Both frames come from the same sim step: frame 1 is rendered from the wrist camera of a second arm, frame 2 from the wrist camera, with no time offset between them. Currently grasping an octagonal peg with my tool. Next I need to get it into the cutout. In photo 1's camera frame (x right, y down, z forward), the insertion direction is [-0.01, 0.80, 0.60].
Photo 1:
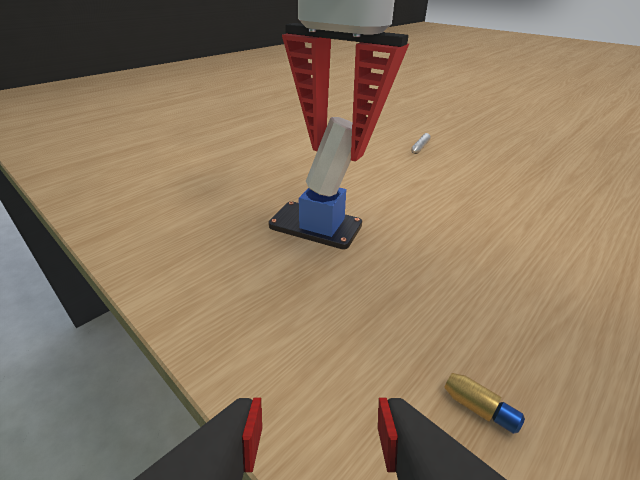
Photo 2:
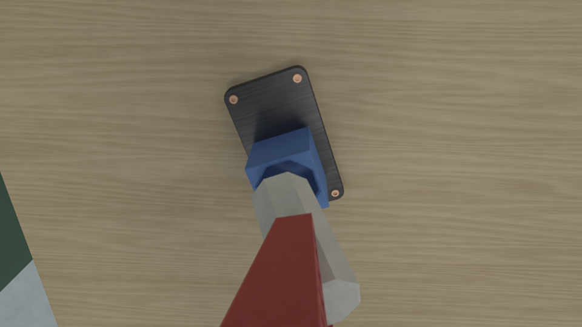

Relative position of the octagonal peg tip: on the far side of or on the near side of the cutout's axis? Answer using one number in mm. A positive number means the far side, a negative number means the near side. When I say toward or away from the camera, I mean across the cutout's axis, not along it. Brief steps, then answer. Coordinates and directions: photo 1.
Photo 1: tip at (320, 188), cutout at (322, 193)
Photo 2: tip at (280, 194), cutout at (287, 189)
Let g be the gap along the axis, d the offset away from photo 1's camera, and s the offset to the right in photo 1
s ≈ -2.3 mm
In photo 1 it looks 3.9 mm out along the axis: 0.87 g + 0.5 d = 3.9
In photo 2 it looks 3.0 mm out along the axis: 0.5 g - 0.63 d + 0.6 s = 3.0
Solving: g = 5.8 mm, d = -2.3 mm
Answer: -2.3

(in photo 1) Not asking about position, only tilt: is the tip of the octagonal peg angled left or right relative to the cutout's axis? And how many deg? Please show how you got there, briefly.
Tip at (320, 188)
50 mm back along its center line: (342, 135)
If it were straight, that would be at (321, 133)
The difference has a component of 21.5 px right
At about 1.23 px/mm, that's 21.5 / 1.23 = 17.5 mm
Its tail end leans asin(17.5 / 50) = 20° that way, so its tip points left
Answer: Left, 20 degrees

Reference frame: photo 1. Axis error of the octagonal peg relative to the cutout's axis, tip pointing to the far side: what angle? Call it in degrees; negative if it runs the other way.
-6

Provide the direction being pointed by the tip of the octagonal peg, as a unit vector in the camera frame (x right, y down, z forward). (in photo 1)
[-0.36, 0.80, 0.49]

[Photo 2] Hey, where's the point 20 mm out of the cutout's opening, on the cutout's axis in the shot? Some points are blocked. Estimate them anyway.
(286, 211)

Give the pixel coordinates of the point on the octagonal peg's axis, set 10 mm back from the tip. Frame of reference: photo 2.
(286, 209)

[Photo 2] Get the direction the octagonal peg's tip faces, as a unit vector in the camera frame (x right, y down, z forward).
[-0.28, -0.58, 0.76]

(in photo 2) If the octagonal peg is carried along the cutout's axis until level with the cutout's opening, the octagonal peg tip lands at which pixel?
(281, 188)

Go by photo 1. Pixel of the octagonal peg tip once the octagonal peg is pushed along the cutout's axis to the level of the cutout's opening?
(320, 194)

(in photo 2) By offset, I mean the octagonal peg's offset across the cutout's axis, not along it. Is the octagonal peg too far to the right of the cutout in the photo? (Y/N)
N
